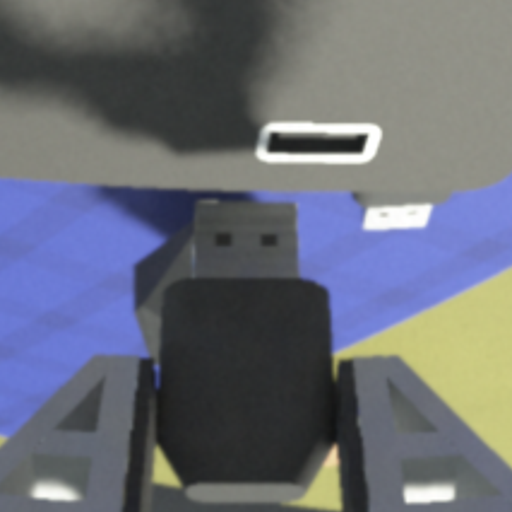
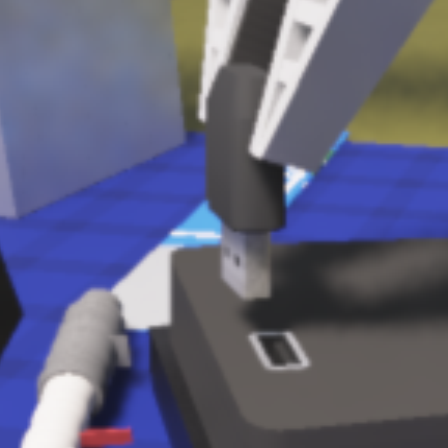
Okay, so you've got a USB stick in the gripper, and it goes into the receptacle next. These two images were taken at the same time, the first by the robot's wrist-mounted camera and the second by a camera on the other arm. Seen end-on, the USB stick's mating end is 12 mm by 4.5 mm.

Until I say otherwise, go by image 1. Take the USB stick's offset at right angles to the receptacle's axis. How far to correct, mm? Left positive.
-9 mm
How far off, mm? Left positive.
9 mm
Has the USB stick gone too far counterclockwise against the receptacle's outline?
Yes
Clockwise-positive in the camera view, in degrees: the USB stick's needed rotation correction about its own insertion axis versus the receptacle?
6.4°
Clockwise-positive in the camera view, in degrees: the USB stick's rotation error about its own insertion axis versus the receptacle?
-6.4°
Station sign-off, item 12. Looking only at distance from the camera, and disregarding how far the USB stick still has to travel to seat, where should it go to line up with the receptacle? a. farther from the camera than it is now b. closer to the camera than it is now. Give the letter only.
b
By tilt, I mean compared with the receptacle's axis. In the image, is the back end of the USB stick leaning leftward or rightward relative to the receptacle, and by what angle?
Leftward, 3.1°
